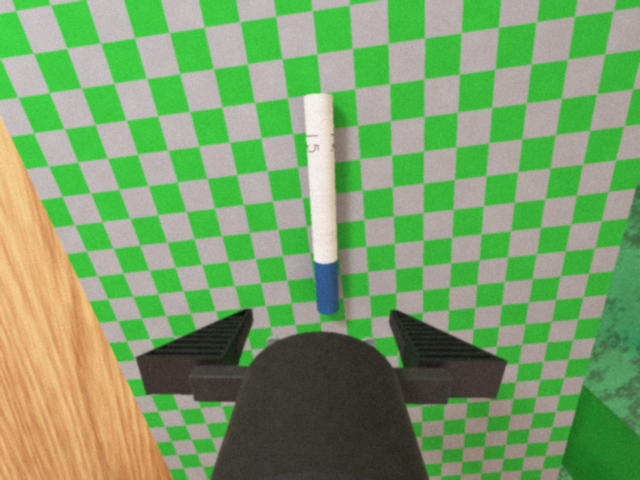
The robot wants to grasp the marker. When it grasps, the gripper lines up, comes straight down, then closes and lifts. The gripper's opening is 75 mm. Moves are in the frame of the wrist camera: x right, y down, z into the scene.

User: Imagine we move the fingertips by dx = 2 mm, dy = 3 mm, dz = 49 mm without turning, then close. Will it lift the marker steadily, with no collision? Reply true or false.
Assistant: true

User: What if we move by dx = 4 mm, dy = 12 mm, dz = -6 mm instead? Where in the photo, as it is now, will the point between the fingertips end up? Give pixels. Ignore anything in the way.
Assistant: (328, 340)

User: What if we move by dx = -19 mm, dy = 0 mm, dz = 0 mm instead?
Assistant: (286, 315)

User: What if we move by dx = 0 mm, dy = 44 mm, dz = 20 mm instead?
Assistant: (320, 377)

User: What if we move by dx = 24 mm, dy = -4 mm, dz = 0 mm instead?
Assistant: (365, 308)

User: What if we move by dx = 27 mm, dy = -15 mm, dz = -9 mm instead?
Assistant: (374, 291)

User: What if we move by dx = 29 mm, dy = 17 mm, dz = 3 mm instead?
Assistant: (372, 344)

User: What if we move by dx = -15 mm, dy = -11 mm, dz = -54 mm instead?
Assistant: (280, 325)

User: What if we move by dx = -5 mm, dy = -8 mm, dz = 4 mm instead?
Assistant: (311, 298)
